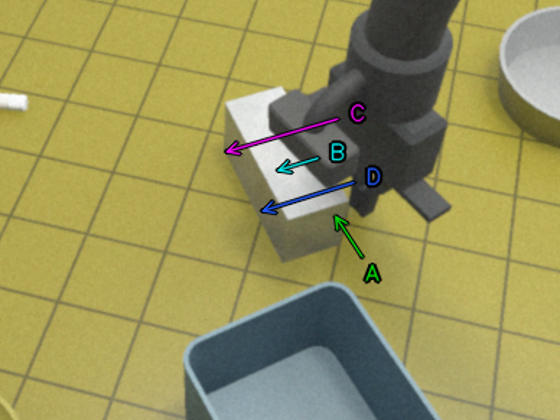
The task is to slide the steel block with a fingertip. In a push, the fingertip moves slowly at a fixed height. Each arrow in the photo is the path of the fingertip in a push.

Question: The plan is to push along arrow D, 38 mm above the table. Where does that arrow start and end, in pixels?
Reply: From (354, 182) to (263, 210)

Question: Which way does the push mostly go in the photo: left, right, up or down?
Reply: left

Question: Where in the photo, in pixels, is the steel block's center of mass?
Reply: (281, 173)

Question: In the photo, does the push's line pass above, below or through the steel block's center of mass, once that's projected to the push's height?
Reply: Below it

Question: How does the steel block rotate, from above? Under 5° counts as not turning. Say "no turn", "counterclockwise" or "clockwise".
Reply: clockwise
